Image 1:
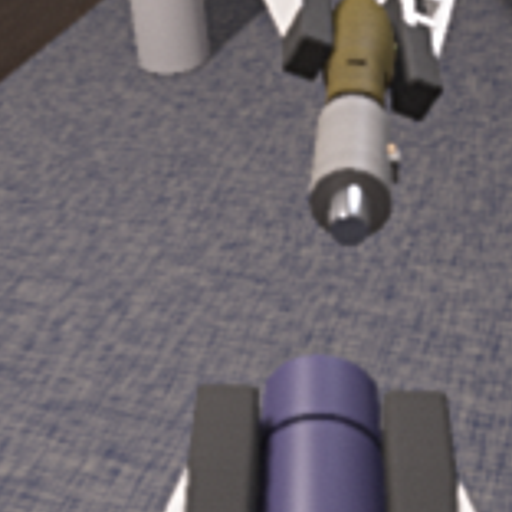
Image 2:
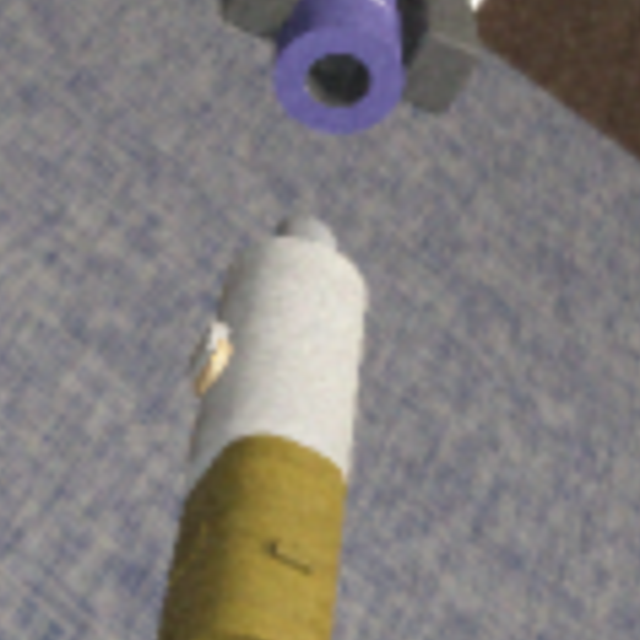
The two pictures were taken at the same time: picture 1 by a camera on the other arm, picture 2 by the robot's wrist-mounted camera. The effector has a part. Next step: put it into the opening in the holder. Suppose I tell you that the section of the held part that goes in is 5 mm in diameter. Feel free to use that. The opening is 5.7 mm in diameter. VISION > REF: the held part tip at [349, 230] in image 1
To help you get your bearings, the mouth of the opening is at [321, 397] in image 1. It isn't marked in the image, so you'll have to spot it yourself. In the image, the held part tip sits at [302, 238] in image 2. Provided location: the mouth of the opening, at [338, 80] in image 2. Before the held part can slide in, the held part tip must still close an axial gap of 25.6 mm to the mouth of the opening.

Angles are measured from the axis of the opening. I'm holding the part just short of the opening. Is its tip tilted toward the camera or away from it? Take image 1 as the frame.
Toward the camera.
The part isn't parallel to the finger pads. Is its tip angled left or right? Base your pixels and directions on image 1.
left
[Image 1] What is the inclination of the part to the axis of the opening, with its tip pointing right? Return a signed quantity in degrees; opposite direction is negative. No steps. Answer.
-3
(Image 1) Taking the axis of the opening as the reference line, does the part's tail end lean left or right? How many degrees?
3° right
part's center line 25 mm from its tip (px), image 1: [353, 131]
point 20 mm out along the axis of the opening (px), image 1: [321, 259]
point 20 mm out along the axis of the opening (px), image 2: [342, 210]
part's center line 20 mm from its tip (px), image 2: [273, 431]
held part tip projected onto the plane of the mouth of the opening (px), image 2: [302, 69]
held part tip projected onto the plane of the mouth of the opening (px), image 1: [354, 401]
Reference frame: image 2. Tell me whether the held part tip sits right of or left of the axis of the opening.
left
